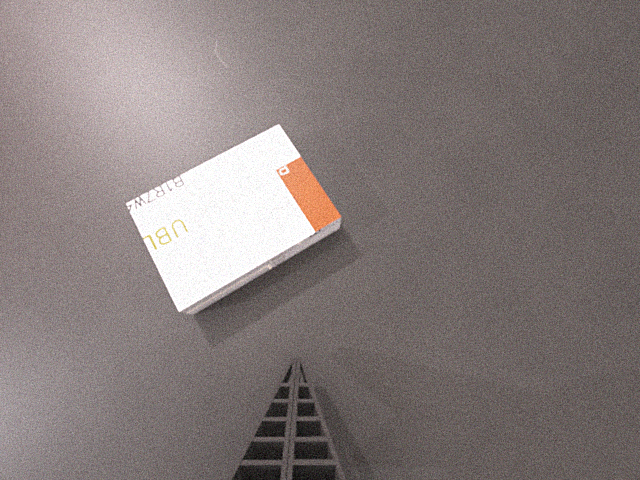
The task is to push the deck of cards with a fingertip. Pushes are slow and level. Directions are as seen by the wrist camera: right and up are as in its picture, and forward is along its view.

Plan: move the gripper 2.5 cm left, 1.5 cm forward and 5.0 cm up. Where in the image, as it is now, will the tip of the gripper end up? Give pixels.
[246, 244]

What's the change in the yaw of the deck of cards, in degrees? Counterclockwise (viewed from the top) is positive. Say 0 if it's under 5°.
0
